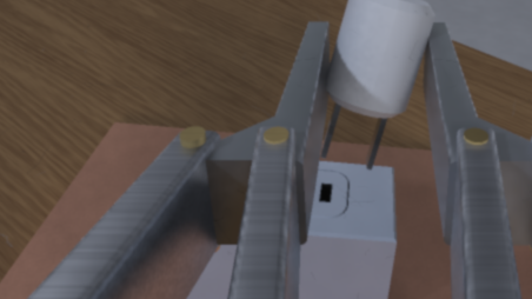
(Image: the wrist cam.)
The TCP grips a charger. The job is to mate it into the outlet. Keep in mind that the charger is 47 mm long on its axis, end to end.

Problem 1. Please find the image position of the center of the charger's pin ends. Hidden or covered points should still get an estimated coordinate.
(345, 159)
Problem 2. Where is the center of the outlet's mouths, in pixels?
(305, 190)
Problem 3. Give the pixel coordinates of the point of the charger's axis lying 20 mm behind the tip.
(366, 91)
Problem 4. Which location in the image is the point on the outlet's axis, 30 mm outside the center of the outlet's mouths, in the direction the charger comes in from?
(311, 108)
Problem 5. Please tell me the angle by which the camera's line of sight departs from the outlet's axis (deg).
49
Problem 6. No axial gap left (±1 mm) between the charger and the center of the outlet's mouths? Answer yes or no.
No
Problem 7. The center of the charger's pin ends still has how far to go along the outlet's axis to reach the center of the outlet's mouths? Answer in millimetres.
24 mm
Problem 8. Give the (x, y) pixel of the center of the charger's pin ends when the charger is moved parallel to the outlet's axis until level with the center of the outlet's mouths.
(338, 226)
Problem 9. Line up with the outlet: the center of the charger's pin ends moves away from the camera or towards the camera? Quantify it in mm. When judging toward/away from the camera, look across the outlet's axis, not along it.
14 mm away
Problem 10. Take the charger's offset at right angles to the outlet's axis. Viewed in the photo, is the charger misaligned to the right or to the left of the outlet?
Right
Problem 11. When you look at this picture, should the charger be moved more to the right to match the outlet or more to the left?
left
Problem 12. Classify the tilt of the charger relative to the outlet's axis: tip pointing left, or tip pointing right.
Left
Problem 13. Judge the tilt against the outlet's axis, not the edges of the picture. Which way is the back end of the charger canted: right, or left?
It's canted right.
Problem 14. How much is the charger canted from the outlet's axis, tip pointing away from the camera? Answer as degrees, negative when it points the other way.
-15
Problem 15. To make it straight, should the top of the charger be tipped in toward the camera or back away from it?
It should be tipped 15 degrees in toward the camera.
